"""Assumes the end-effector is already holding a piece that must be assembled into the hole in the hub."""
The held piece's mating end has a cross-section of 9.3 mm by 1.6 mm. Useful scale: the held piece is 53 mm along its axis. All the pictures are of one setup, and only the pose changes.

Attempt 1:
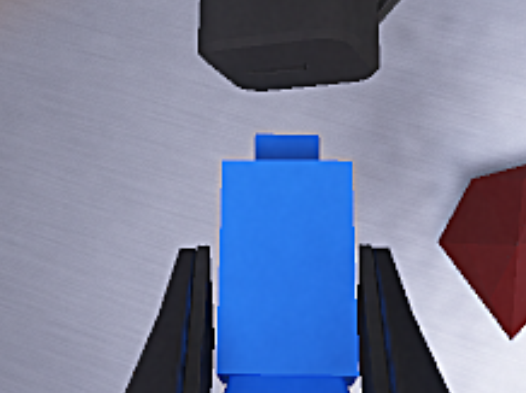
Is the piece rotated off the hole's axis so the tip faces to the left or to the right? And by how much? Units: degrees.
left, 0.1°

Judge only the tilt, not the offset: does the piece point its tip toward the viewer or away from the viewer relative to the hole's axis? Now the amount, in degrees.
away, 0.8°

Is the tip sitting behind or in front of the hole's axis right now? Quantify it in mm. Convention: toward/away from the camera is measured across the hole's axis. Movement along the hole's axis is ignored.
behind, 1.0 mm

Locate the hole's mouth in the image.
(277, 70)

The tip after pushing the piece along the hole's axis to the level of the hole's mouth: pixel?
(286, 72)

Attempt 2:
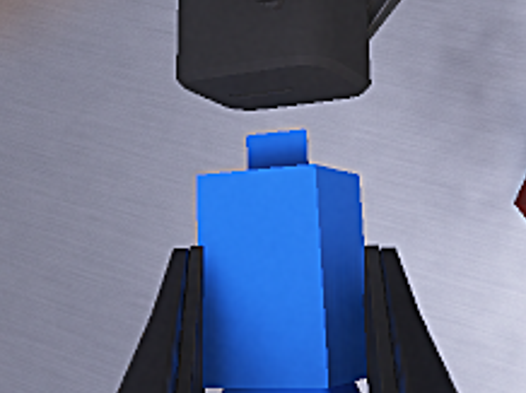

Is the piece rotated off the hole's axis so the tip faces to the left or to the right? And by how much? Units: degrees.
left, 1.8°

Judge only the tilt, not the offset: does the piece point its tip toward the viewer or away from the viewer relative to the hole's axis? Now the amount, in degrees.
toward, 4.1°

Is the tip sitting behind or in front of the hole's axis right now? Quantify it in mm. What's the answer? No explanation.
behind, 1.6 mm

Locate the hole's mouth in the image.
(263, 93)

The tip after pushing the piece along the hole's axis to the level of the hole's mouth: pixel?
(277, 95)

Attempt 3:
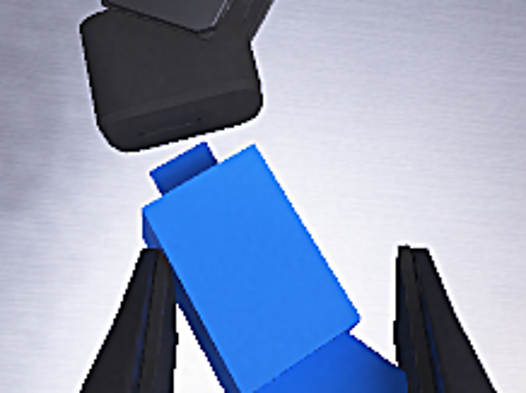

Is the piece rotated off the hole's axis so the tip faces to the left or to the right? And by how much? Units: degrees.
left, 17.0°

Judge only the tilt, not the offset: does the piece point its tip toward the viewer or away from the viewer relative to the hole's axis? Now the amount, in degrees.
away, 2.2°

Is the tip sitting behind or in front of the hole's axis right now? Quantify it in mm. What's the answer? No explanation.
in front, 2.5 mm

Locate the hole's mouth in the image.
(170, 127)

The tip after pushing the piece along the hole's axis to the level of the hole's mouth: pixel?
(169, 123)
